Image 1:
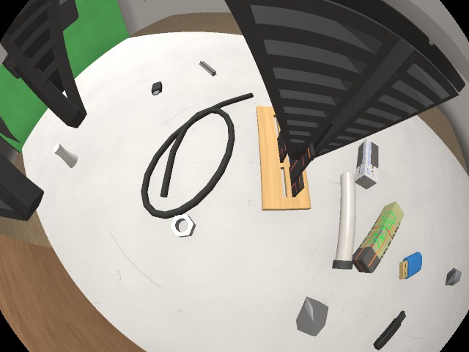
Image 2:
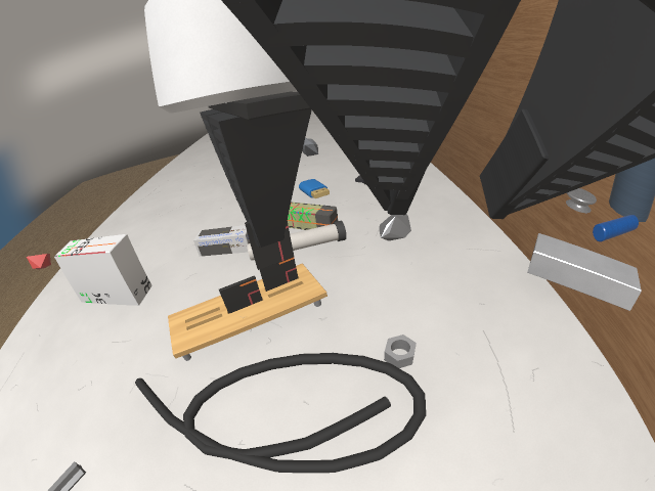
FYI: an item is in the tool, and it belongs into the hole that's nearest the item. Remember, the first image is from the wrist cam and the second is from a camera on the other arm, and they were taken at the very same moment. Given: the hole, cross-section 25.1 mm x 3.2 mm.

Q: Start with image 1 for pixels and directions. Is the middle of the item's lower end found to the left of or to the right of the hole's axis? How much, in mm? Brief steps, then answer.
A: Lower end at x=291, y=164, hole at x=284, y=181
Gap along the axis ≈ 23.8 mm
Pushed straight in, it lands at x=282, y=178
Its miss has a component of 1.2 px to the left
Scale that way ≈ 1.23 px/mm
Offset = 1.2 / 1.23 = 1.0 mm
So: 1.0 mm left
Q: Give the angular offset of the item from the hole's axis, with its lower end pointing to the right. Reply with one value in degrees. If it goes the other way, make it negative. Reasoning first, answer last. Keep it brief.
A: Lower end at x=291, y=164
10 mm back along its center line: x=295, y=156
If it were straight, that would be at x=295, y=156
The difference has a component of 0.0 px to the right
At about 1.53 px/mm, that's 0.0 / 1.53 = 0.0 mm
Its upper end leans asin(0.0 / 10) = 0° that way
So: 0
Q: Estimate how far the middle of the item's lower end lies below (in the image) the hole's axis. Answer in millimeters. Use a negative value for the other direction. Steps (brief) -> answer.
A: Lower end at x=291, y=164, hole at x=284, y=181
Gap along the axis ≈ 23.8 mm
Pushed straight in, it lands at x=282, y=178
Its miss has a component of 2.7 px toward the top of the picture
Scale that way ≈ 1.2 px/mm
Offset = 2.7 / 1.2 = 2.3 mm
So: -2.3
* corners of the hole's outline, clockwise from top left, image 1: x=280, y=167, x=284, y=167, x=287, y=197, x=283, y=197
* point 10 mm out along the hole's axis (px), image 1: x=287, y=176
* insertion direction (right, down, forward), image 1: [0.01, 0.41, 0.91]
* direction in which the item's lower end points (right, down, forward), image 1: [0.01, 0.40, 0.91]
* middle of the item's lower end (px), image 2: x=275, y=262
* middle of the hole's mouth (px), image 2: x=285, y=289
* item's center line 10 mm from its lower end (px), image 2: x=272, y=249
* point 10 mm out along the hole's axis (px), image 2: x=282, y=277
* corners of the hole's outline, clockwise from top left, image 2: x=267, y=295, x=301, y=281, x=303, y=283, x=269, y=297
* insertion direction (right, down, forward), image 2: [0.10, 0.83, 0.55]
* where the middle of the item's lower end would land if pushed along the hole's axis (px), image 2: x=283, y=291
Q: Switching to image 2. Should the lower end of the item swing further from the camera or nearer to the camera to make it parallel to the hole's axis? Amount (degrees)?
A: 0°
